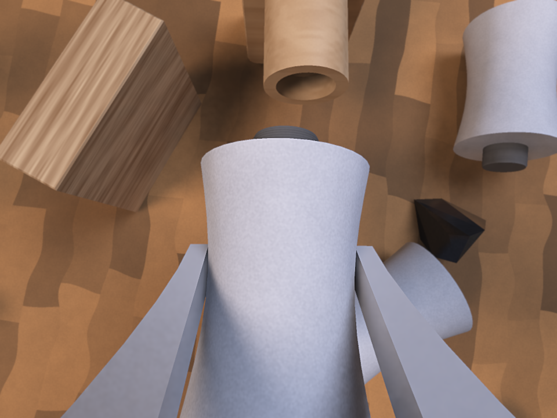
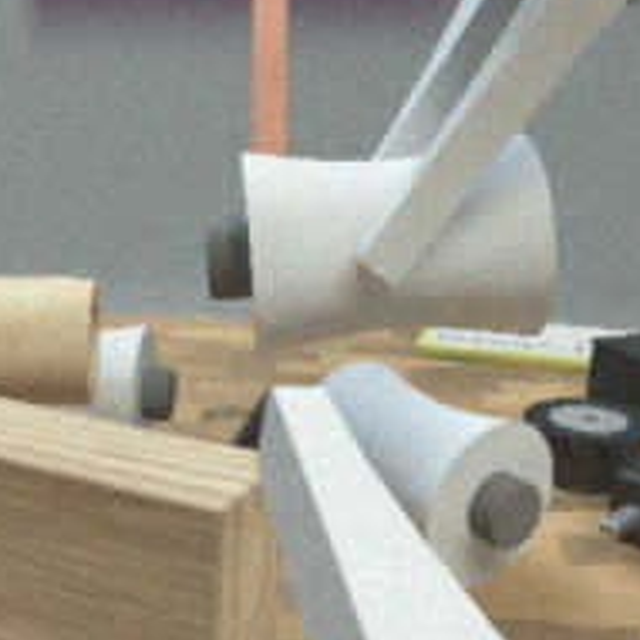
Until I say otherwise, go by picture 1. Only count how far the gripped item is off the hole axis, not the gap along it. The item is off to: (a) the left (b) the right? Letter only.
a
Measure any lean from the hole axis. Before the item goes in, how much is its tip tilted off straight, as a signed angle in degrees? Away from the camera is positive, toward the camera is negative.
+5.5°
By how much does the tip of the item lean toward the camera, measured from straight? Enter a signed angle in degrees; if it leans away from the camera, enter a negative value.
-5.5°
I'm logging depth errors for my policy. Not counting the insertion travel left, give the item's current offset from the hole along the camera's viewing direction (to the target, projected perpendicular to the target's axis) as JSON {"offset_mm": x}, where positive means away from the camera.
{"offset_mm": -24}
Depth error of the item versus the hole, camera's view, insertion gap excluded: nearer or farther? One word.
nearer
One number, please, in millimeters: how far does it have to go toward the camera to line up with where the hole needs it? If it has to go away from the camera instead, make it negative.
-24 mm
